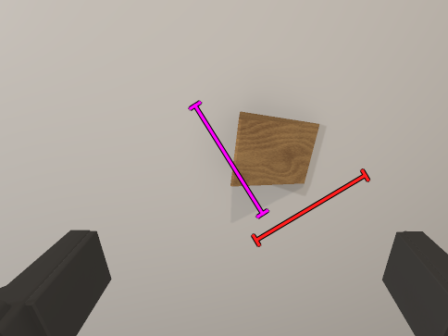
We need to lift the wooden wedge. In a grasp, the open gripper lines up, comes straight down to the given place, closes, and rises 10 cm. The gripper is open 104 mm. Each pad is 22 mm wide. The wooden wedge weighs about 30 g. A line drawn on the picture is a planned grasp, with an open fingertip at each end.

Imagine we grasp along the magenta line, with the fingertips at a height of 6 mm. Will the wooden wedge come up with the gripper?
No.
